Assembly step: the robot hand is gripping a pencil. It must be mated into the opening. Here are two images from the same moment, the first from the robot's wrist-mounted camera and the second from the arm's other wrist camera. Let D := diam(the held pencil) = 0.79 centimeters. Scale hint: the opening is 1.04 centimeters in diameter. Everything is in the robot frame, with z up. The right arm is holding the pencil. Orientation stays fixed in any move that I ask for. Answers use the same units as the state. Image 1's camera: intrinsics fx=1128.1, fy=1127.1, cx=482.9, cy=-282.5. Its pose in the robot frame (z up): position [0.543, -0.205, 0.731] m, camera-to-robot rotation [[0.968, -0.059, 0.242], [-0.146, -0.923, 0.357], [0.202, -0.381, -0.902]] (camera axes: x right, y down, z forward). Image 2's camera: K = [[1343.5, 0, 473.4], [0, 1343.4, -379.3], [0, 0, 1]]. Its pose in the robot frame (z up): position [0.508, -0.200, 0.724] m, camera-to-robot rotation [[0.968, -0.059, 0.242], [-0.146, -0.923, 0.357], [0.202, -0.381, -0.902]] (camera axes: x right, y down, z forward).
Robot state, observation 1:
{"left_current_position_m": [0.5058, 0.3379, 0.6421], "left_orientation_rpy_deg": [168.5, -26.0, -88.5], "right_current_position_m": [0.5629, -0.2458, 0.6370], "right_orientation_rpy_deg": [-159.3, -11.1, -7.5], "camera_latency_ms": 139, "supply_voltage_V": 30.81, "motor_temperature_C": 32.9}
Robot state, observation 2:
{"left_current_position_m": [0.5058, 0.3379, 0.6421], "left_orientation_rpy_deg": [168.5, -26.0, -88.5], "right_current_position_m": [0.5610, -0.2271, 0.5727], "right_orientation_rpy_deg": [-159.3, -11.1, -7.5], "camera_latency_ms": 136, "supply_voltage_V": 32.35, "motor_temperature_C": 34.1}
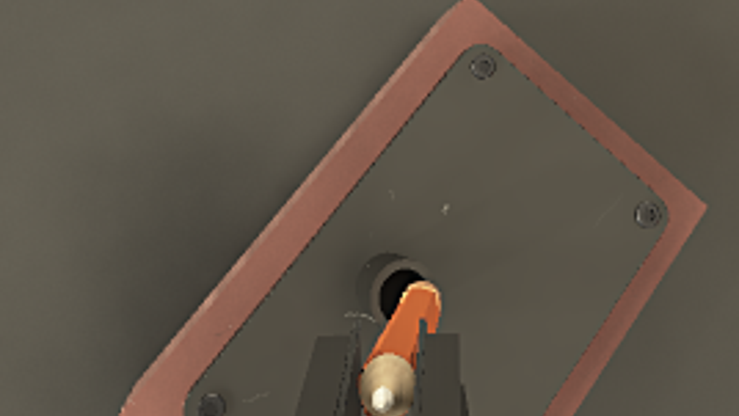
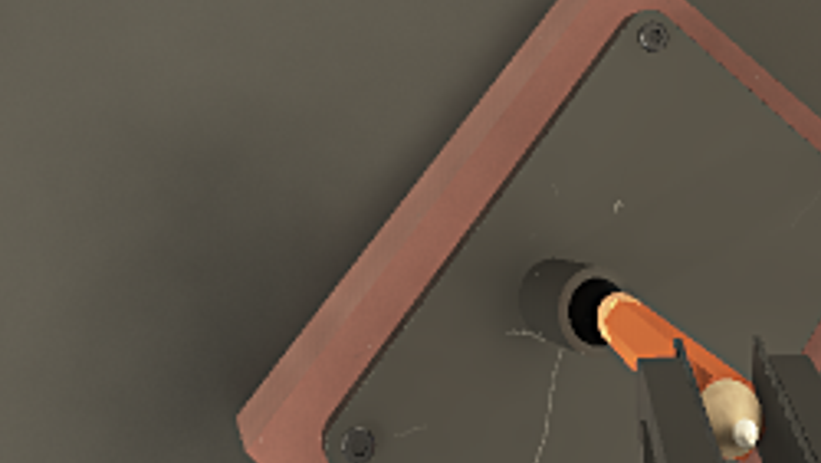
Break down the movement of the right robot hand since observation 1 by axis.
[-0.0019, 0.0187, -0.0643]
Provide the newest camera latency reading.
136 ms
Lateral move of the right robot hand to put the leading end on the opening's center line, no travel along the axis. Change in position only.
[-0.0031, 0.0013, 0.0000]
